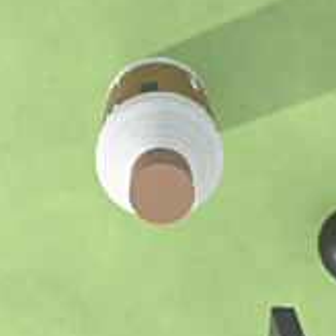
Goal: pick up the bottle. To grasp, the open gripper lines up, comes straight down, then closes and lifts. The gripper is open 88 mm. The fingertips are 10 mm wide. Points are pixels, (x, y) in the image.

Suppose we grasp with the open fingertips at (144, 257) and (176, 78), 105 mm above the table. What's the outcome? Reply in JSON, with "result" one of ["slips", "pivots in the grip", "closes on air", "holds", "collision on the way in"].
{"result": "holds"}
